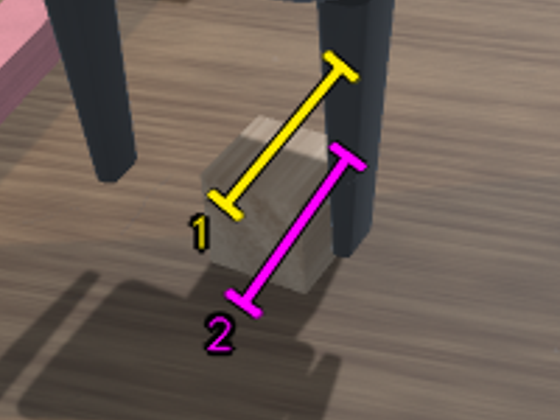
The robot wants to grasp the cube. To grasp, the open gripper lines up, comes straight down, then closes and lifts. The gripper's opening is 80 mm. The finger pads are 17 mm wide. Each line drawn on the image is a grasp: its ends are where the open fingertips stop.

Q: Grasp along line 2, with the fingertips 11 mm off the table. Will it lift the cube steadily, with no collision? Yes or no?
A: Yes
